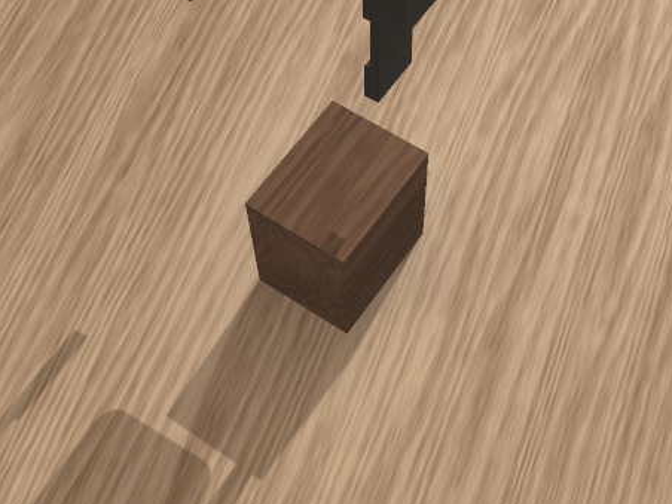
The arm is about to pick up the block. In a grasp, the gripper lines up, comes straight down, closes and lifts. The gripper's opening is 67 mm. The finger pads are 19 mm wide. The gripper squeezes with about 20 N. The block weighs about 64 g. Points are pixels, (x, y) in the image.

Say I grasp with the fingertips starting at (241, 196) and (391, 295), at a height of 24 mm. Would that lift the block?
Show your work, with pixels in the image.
Way in: clear.
The fingers overlap it by 30 mm from their tips.
Width at the pads: 39 mm
Once gripped, the pads press on it head-on.
Weight: about 64 g
Center of mass: (339, 219), 12 mm horizontally from the middle of where it's gripped
The pads can hold that.
Answer: Yes.
